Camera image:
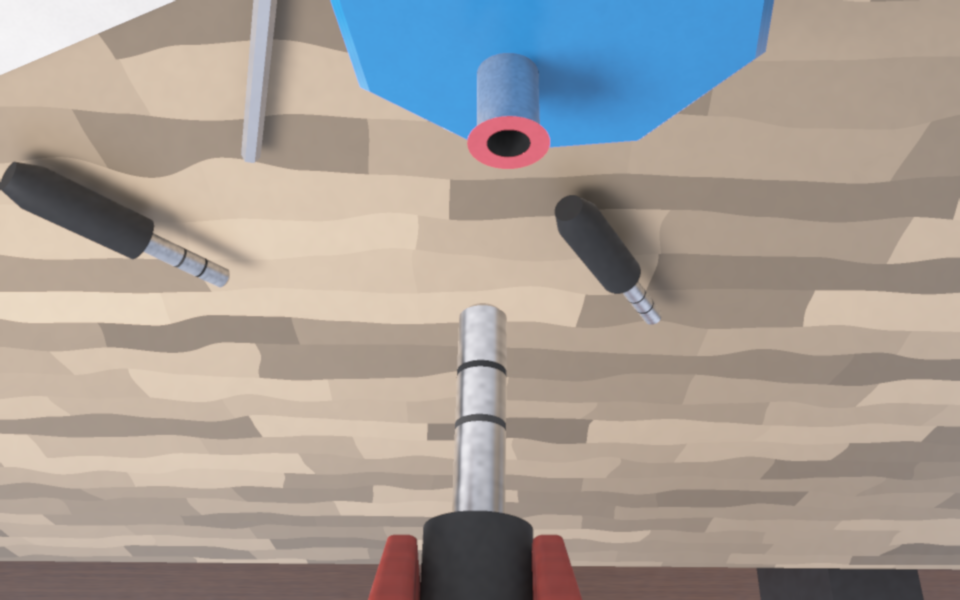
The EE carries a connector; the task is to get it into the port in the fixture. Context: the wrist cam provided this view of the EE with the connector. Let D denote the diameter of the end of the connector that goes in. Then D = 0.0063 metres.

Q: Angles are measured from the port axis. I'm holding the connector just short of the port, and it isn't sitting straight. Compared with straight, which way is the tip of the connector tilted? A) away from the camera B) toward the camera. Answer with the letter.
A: A
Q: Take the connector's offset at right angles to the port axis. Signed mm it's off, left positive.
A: 3.7 mm
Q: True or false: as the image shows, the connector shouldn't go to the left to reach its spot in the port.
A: True
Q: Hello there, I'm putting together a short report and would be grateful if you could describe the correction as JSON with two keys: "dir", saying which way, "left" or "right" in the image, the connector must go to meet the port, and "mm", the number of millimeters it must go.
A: {"dir": "right", "mm": 3.7}
